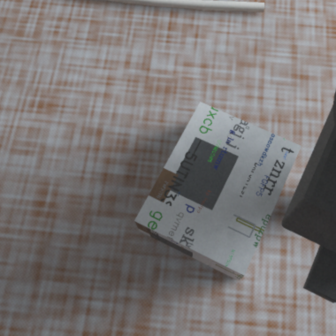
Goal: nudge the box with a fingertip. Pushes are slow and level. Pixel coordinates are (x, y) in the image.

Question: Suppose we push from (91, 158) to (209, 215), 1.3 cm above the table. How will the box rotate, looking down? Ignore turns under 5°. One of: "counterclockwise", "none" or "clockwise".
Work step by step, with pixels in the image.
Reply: In the image, it goes mostly right.
The center of mass is at (219, 189).
The push's line passes below the center of mass.
Pushing right, below the center of mass, turns it counterclockwise.
Answer: counterclockwise
